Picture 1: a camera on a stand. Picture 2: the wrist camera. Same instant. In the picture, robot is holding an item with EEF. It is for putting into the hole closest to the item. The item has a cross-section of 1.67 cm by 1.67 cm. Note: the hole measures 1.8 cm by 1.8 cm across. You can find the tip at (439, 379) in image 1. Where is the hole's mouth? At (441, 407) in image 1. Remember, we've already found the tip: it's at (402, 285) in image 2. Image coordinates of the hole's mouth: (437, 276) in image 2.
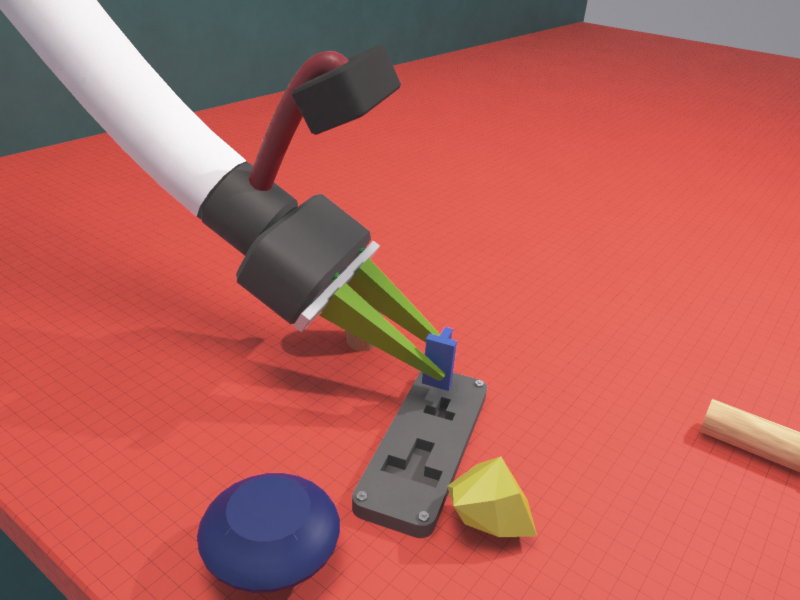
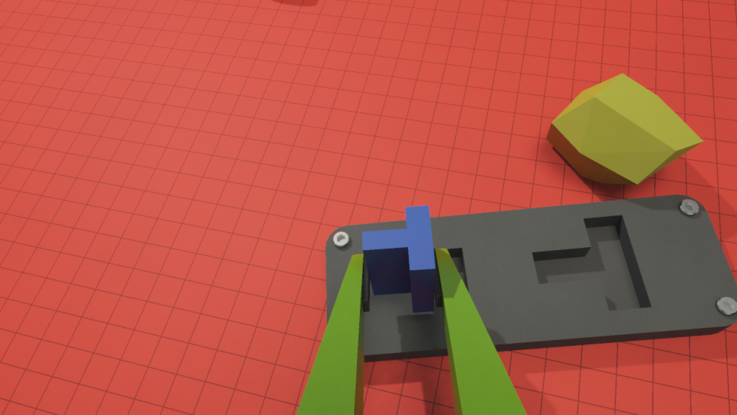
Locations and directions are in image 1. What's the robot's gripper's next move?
Move the item 3.4 mm to the right and 12.1 mm nearer to the camera. Then guide it straight in.
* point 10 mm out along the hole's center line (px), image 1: (443, 394)
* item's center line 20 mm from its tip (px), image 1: (442, 352)
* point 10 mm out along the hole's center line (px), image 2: (437, 264)
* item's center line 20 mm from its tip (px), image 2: (399, 258)
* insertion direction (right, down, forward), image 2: [0.09, 0.47, 0.88]
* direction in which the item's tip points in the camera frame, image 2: [0.09, 0.47, 0.88]
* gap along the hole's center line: 10.9 mm
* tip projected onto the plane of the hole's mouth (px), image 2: (403, 297)
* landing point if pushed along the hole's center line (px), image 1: (437, 393)
